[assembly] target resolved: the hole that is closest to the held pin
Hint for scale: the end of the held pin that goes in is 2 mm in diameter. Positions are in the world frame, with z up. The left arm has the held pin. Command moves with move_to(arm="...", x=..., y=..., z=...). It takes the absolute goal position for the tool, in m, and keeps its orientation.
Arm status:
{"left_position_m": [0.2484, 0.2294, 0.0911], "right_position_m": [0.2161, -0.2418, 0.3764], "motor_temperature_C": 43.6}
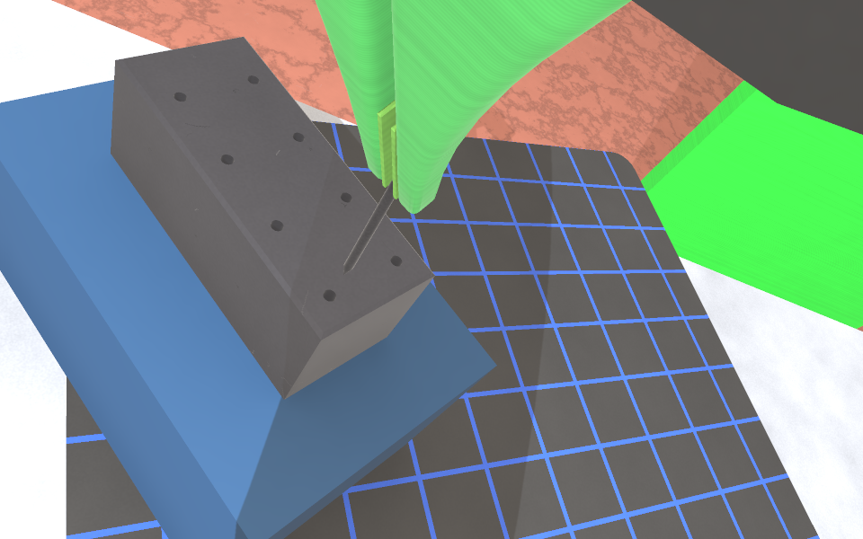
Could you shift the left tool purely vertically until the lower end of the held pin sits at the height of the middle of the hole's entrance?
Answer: move_to(arm="left", x=0.2484, y=0.2294, z=0.0819)
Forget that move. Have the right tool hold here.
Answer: move_to(arm="right", x=0.2161, y=-0.2418, z=0.3764)
